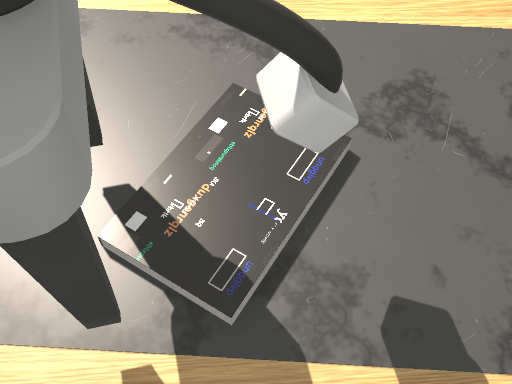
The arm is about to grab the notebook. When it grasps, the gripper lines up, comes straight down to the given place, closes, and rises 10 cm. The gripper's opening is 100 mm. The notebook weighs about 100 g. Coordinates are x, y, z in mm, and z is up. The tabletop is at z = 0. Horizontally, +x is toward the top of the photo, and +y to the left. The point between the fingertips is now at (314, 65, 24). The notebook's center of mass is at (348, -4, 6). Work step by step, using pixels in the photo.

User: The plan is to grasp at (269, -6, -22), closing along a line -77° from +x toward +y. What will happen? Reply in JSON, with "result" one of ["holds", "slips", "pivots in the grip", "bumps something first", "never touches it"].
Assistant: Open fingertips: (142, 360) and (324, 319)
Their height above the table: -22 mm
Way in: a finger hits the table at (133, 334).
Answer: {"result": "bumps something first"}
